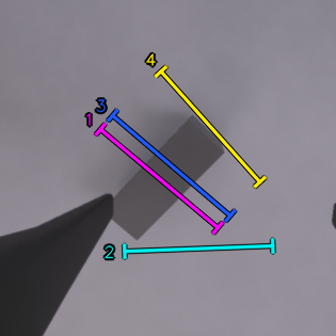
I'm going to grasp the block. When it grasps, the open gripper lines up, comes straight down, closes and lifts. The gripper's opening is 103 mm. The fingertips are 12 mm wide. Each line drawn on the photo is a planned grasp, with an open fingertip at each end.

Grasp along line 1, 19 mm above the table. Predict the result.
It's held firmly, and lifts cleanly.
